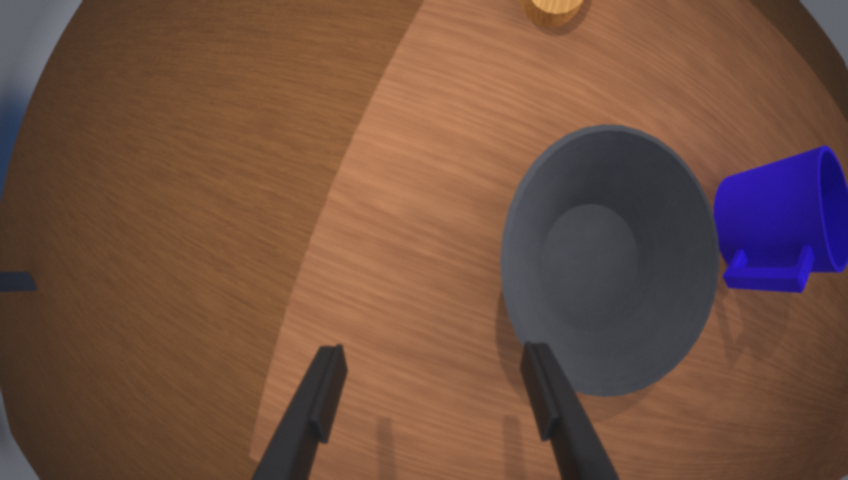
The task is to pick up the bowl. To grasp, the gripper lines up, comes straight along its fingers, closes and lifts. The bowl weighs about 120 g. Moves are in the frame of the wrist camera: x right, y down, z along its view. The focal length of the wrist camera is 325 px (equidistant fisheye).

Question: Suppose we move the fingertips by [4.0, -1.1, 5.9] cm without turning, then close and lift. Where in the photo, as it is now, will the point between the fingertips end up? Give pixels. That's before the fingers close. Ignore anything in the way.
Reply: [505, 296]

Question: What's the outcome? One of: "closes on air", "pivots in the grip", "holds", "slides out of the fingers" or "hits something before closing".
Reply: pivots in the grip

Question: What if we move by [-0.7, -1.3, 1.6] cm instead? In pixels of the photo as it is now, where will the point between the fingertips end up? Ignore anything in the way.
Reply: [413, 313]

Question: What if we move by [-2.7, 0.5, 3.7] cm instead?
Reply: [372, 339]

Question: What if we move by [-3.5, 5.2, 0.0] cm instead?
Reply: [346, 468]

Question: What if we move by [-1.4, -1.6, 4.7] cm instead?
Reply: [401, 292]
